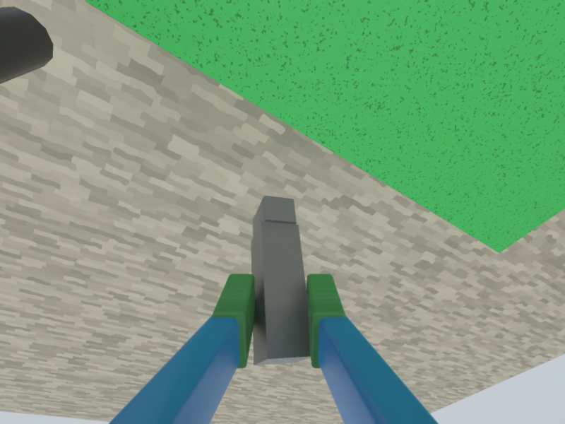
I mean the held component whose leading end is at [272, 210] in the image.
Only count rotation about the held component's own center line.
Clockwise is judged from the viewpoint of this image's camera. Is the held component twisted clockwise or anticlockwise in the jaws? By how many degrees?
clockwise, 19°
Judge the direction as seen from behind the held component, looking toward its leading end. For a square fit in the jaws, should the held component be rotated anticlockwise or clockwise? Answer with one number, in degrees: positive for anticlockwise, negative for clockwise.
+19
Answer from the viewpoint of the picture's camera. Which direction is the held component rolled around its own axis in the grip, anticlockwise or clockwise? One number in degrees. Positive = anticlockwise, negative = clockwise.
-19
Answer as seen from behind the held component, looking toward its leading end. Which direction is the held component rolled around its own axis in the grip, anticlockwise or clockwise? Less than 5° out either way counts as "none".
clockwise
